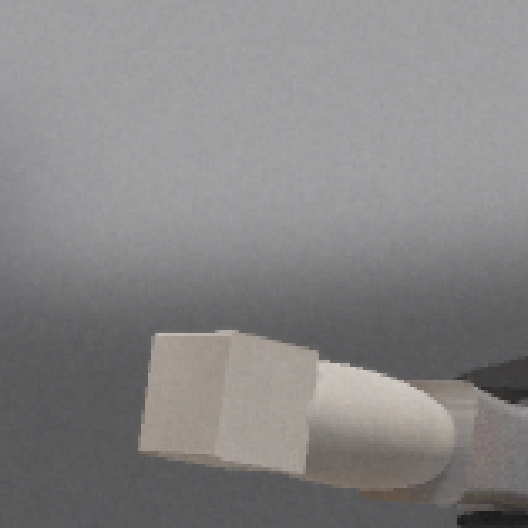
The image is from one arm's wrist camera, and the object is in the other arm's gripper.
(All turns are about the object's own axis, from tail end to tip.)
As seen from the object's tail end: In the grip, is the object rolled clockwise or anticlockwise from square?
Anticlockwise
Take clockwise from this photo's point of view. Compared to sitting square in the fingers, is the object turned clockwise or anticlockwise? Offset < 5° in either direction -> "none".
Clockwise
